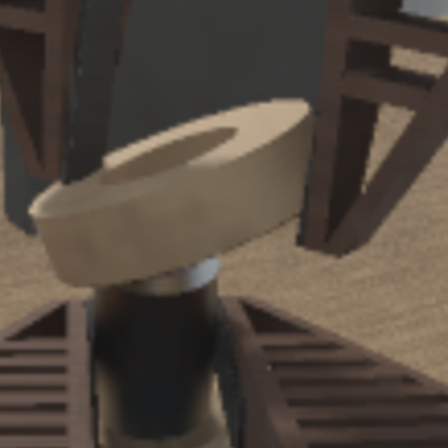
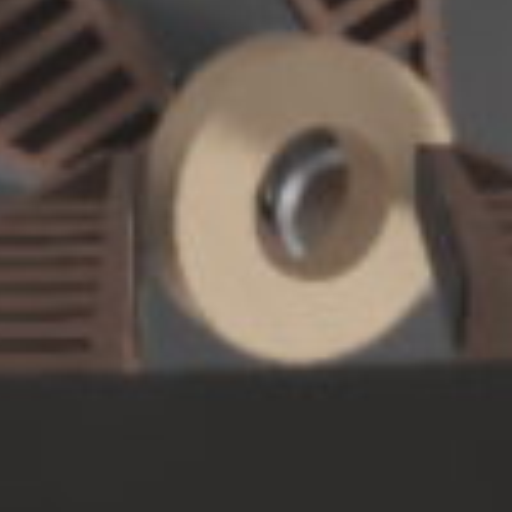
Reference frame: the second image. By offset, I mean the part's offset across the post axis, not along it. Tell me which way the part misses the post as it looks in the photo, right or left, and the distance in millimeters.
Left, 6.6 millimeters
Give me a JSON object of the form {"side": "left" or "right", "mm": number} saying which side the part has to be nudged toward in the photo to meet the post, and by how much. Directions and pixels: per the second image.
{"side": "right", "mm": 6.6}
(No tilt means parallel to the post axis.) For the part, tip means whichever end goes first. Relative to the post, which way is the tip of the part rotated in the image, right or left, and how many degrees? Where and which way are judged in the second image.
Left, 25 degrees
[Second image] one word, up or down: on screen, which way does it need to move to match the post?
down
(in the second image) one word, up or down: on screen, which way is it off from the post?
up
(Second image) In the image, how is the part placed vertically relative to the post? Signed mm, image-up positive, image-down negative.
+4.4 mm
